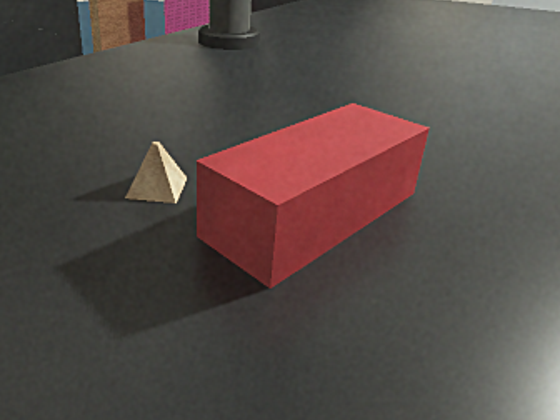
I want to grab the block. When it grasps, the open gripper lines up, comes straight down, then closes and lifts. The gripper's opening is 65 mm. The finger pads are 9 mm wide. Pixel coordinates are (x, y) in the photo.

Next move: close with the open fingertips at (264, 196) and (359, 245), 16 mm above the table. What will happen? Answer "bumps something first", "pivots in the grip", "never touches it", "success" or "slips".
bumps something first
